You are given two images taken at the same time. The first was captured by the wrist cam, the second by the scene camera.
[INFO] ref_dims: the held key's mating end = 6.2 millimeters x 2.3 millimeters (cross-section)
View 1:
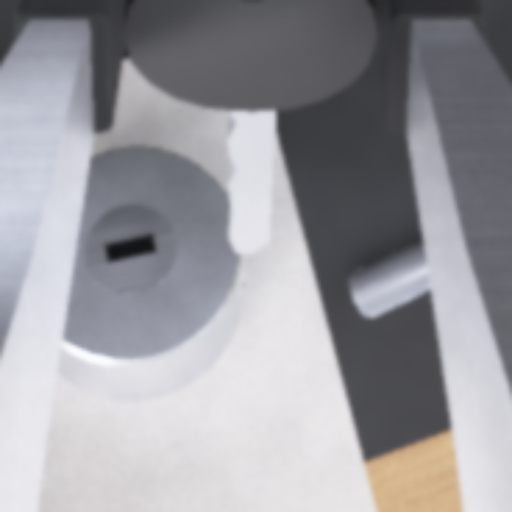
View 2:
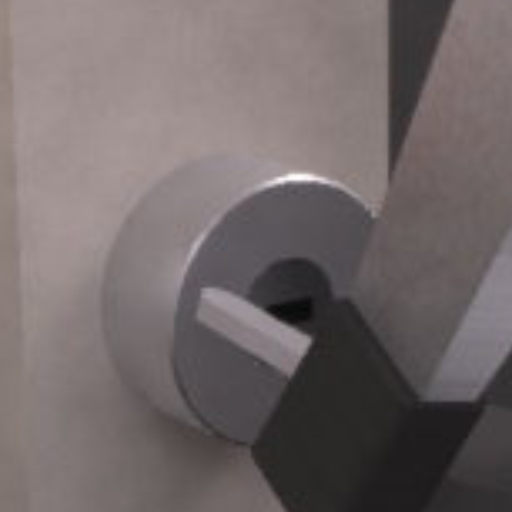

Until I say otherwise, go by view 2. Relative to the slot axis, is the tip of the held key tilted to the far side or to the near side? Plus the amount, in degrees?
0°
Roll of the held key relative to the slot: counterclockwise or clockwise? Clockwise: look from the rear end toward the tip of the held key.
Clockwise
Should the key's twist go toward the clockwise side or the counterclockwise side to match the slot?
counterclockwise
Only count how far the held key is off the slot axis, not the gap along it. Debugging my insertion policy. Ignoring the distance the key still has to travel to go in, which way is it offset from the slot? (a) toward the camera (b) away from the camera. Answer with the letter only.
a
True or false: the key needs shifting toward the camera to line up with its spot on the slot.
False
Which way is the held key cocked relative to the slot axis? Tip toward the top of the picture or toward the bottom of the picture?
Up
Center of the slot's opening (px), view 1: (130, 248)
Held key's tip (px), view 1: (244, 245)
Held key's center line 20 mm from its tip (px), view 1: (246, 156)
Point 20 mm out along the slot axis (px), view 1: (119, 177)
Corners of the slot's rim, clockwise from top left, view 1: (104, 244), (153, 233), (156, 252), (107, 263)
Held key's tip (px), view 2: (208, 299)
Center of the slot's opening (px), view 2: (287, 313)
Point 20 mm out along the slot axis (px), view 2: (405, 359)
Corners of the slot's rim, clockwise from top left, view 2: (261, 307), (312, 295), (312, 319), (262, 331)
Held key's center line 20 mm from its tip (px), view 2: (319, 365)
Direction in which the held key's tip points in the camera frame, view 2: [-0.60, -0.29, 0.74]
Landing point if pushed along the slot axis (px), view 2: (174, 285)
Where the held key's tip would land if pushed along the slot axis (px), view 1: (244, 265)
